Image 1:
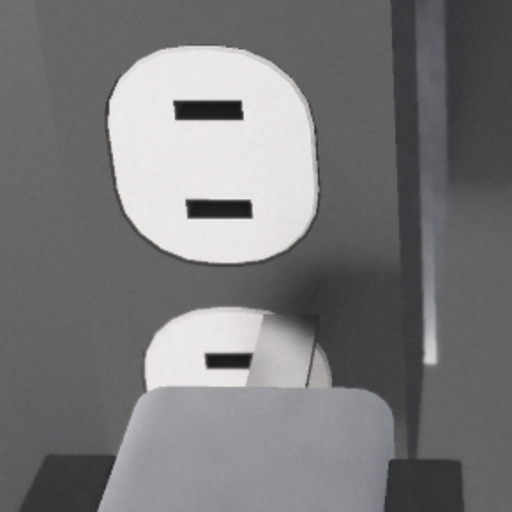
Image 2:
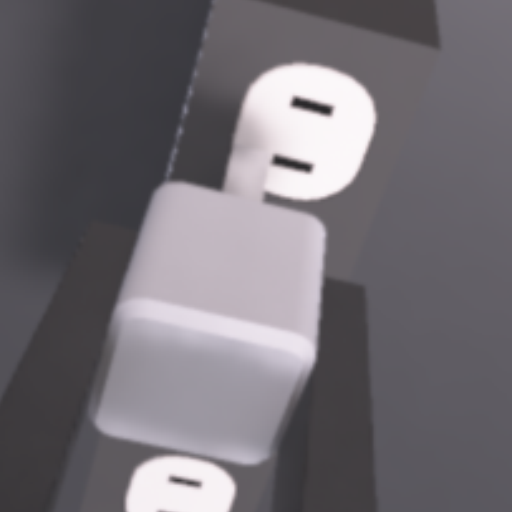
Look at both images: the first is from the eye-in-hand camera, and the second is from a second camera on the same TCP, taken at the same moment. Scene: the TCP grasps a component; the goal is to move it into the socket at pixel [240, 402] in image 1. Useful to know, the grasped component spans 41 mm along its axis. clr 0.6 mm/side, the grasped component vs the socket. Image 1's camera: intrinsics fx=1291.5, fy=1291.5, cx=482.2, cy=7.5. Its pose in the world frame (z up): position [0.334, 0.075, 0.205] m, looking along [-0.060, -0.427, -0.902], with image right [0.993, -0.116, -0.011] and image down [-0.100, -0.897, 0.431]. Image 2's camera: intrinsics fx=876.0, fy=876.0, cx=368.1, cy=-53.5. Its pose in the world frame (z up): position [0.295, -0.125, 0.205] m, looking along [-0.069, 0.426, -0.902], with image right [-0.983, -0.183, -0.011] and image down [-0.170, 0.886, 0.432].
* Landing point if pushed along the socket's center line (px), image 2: (245, 166)
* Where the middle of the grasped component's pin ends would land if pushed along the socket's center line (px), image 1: (299, 342)
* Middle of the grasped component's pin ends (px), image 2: (242, 178)
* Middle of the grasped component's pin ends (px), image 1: (295, 361)

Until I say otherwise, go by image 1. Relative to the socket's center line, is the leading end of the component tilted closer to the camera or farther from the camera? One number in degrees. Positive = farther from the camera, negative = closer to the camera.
0
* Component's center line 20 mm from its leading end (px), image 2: (223, 268)
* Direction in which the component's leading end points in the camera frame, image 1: [0.01, -0.43, 0.90]
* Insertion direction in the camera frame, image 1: [0.01, -0.43, 0.90]

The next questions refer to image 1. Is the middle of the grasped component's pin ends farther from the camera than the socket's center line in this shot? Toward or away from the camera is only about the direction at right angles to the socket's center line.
No
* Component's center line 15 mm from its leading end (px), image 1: (275, 458)
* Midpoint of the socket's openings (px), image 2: (302, 135)
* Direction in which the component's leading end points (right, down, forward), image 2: [0.01, -0.43, 0.90]
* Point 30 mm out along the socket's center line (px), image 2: (285, 271)

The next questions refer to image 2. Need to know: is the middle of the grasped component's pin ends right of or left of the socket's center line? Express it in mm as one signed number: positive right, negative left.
-8.8

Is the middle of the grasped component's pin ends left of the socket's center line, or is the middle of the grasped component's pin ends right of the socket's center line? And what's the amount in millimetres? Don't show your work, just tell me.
8.8 mm left
